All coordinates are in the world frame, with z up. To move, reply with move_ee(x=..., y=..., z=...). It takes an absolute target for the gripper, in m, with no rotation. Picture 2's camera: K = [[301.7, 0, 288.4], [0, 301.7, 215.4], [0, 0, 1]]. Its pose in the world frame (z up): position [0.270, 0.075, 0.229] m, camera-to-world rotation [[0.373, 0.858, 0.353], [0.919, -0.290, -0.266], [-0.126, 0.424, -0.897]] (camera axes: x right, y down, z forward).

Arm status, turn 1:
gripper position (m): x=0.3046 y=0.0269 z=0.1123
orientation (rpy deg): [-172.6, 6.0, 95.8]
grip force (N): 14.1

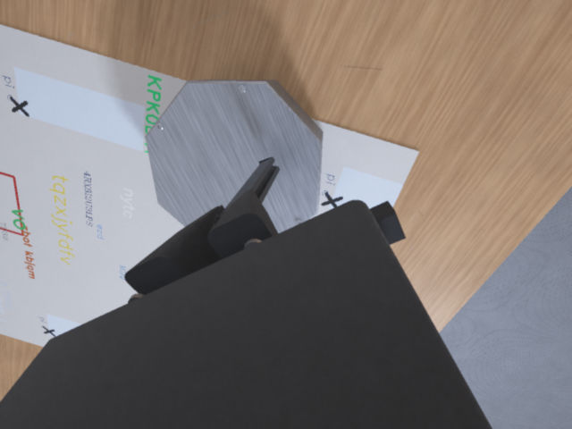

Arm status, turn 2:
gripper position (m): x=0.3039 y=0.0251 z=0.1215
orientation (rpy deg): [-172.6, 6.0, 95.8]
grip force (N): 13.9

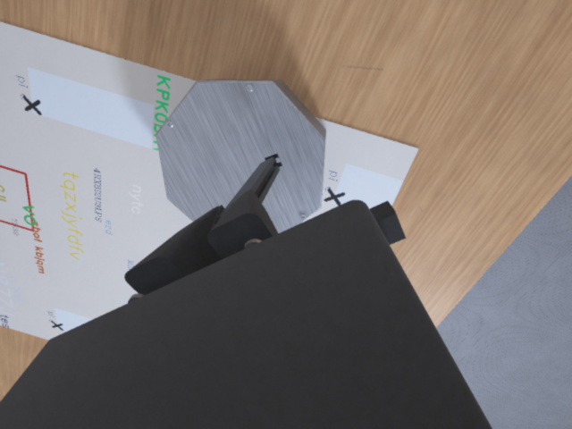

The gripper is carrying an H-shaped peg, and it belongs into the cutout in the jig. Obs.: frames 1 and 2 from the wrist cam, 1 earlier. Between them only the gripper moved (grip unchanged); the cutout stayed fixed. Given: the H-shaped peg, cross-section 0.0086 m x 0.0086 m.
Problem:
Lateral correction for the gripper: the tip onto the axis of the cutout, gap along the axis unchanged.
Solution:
move_ee(x=0.3057, y=0.0225, z=0.1215)

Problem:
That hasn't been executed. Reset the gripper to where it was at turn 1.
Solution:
move_ee(x=0.3046, y=0.0269, z=0.1123)
